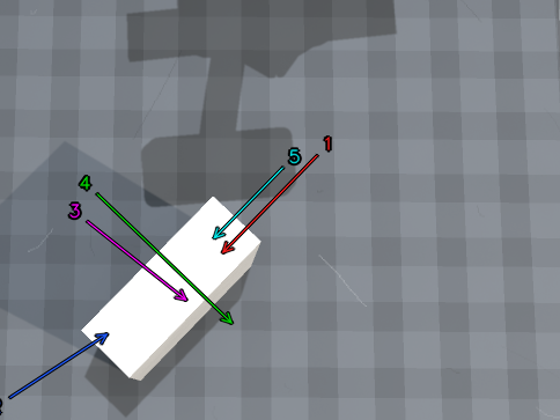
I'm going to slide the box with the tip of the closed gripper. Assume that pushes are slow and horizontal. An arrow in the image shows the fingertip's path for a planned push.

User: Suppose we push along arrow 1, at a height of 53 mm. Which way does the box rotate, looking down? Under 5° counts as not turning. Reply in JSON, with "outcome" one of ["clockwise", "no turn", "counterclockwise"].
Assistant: {"outcome": "no turn"}
